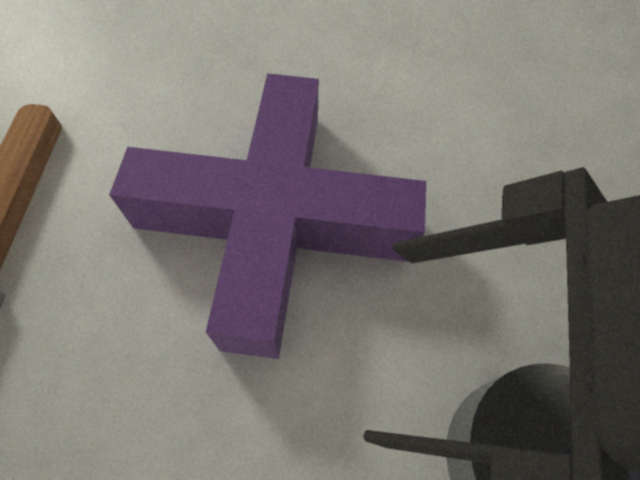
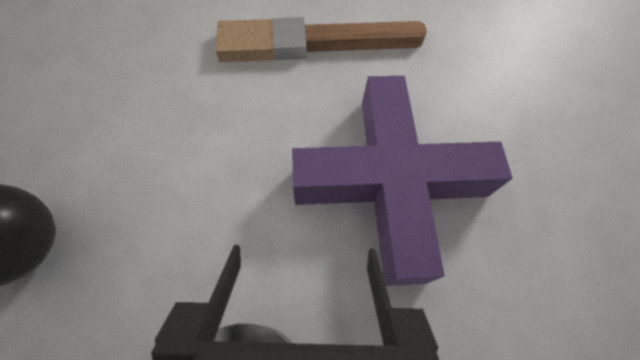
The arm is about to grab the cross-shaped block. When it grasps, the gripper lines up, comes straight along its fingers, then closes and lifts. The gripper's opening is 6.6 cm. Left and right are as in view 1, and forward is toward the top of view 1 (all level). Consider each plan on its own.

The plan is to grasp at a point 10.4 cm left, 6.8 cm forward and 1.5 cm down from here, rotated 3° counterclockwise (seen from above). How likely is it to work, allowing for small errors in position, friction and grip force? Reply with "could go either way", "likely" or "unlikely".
likely

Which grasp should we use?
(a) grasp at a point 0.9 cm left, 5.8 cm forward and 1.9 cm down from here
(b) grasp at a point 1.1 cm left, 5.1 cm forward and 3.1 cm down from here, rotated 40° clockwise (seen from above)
(a)

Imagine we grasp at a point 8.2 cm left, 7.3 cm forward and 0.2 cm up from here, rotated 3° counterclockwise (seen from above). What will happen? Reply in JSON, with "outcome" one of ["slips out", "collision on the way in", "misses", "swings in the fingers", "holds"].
{"outcome": "misses"}

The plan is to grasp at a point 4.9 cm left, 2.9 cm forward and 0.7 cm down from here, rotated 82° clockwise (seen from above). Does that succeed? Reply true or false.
true

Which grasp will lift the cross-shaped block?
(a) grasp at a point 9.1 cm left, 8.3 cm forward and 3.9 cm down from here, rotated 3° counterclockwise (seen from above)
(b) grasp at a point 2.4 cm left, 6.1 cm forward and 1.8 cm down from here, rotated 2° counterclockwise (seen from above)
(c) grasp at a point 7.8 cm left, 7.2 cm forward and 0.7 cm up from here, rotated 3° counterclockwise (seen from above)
(b)

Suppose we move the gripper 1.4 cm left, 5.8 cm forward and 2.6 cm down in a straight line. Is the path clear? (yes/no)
no
